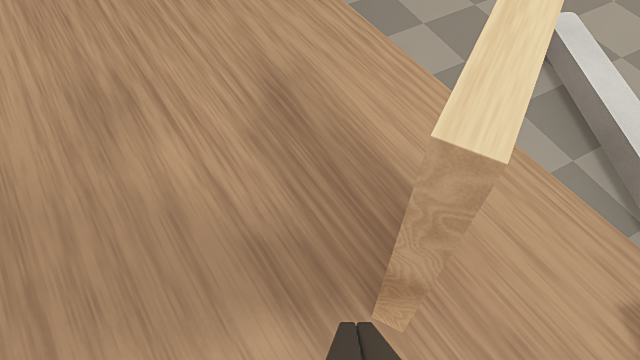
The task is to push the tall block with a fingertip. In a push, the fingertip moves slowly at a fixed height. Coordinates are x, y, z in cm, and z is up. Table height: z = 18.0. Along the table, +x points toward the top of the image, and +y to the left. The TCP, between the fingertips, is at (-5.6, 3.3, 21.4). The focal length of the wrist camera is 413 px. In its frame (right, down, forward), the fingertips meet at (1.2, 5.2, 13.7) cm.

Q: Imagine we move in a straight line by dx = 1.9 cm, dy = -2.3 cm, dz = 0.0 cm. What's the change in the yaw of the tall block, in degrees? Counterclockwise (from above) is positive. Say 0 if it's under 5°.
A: 11

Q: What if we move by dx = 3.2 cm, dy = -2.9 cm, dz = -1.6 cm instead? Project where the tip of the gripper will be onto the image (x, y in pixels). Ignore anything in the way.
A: (421, 262)

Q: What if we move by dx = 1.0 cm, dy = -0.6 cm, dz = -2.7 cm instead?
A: (364, 325)

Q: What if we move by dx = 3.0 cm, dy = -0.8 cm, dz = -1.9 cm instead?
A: (368, 271)
